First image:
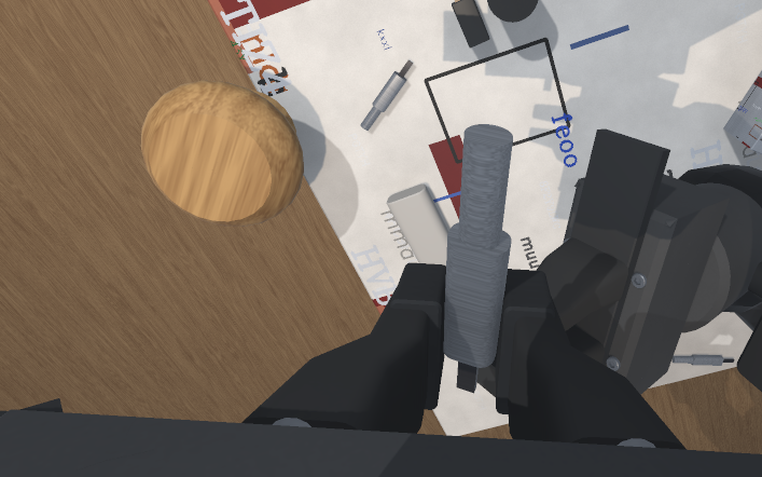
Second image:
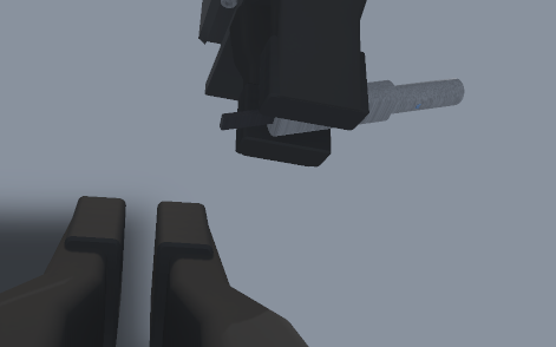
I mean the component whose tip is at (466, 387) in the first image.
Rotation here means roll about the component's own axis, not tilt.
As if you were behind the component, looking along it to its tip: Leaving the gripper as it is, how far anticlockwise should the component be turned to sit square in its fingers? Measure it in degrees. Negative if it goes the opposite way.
16.1
